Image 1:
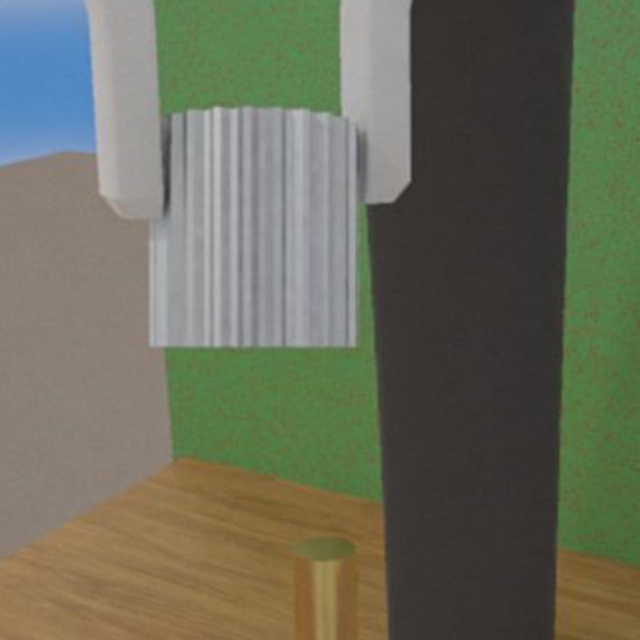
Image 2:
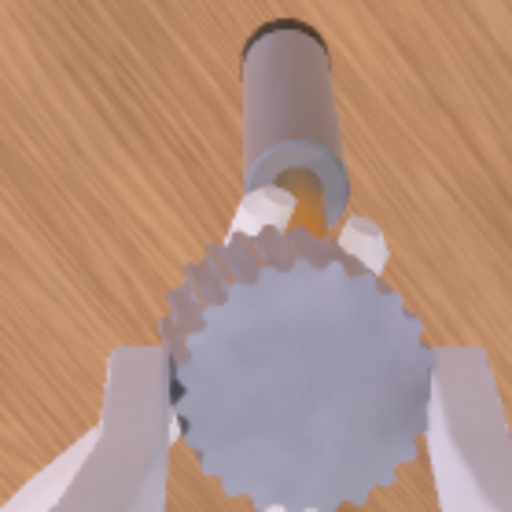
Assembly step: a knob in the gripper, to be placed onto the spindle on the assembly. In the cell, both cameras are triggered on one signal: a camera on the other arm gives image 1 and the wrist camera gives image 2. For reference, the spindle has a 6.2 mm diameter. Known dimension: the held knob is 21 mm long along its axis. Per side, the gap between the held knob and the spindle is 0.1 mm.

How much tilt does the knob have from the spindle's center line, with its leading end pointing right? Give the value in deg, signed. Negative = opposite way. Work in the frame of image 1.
-2

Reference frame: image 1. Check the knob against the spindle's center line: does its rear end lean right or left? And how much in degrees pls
Right, 2°

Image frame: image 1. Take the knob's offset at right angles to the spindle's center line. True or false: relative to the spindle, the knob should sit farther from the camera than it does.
False

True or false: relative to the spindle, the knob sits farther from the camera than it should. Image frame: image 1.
True

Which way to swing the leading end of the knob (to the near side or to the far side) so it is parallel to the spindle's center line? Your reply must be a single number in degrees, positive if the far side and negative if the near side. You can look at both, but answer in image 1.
13

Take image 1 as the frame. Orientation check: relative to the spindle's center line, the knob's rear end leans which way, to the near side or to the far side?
Far side

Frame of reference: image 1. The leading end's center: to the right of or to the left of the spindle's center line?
Left

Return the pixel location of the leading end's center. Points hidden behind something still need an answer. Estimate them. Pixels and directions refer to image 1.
(254, 346)

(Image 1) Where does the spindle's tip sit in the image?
(324, 548)

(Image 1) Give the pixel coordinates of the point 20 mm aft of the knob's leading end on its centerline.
(254, 139)

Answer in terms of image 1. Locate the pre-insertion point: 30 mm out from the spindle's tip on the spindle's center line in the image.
(317, 235)

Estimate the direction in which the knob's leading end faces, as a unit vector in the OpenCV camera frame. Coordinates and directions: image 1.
[0.00, 1.00, -0.01]

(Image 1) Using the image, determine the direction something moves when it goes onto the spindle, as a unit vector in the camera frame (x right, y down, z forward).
[0.02, 0.98, 0.22]

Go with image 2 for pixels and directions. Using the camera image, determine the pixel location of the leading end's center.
(272, 339)

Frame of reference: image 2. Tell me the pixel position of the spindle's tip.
(309, 336)

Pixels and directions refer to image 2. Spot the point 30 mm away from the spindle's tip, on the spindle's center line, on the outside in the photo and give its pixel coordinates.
(322, 475)

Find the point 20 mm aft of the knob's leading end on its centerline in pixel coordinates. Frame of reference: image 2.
(304, 387)

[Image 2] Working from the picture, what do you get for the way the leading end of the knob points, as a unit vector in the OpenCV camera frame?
[-0.04, -0.21, 0.98]

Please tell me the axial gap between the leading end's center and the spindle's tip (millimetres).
18.6 mm

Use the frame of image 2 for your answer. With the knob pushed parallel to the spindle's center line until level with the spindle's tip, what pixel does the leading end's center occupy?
(269, 264)

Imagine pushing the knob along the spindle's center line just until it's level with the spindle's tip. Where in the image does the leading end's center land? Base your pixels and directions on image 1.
(260, 528)
